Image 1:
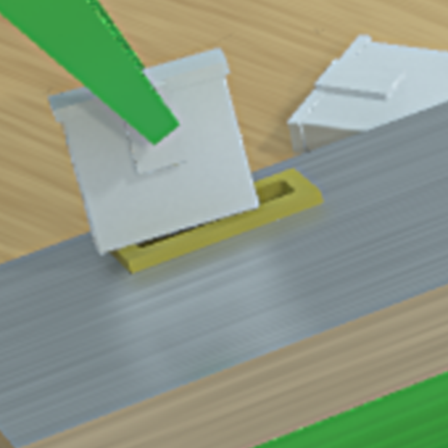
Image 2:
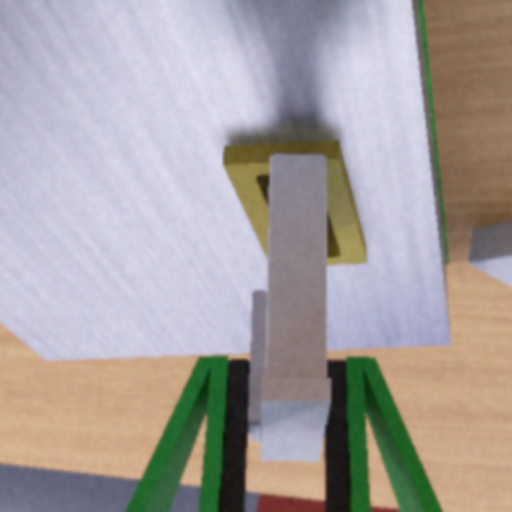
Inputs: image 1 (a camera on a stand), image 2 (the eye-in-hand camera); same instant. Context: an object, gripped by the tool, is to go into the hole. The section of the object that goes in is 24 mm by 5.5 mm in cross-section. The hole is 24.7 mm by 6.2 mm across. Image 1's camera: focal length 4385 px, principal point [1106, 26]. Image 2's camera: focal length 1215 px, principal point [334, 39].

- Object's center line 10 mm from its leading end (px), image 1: [160, 164]
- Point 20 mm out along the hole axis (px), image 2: [299, 405]
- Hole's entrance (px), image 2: [301, 219]
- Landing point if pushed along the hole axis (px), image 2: [295, 199]

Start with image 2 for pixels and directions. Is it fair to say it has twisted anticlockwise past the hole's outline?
No

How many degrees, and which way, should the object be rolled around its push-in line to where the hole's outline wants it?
10° counterclockwise.
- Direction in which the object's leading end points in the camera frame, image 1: [0.16, 0.91, 0.39]
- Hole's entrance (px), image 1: [212, 213]
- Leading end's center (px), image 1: [177, 225]
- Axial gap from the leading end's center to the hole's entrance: 0.1 mm
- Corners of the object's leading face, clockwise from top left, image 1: [94, 242], [253, 195], [260, 208], [99, 255]

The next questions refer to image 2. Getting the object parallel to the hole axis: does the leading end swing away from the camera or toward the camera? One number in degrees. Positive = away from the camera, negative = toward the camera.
0

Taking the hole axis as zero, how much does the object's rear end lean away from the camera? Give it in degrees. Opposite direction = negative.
0
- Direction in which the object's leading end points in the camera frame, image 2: [0.00, -0.86, 0.50]
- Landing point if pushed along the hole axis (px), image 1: [177, 226]

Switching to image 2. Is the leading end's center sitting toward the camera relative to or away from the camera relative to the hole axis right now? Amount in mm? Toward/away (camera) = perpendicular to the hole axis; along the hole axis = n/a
5.4 mm toward

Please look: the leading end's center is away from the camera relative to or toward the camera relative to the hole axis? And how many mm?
5.4 mm toward
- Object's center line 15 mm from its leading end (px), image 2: [293, 342]
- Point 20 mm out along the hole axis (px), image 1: [179, 91]
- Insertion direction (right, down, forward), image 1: [0.16, 0.91, 0.39]
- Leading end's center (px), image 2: [295, 201]

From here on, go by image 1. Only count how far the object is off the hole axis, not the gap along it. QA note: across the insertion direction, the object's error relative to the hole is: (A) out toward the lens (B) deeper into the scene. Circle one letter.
A

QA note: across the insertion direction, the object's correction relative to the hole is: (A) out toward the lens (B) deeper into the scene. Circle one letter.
B
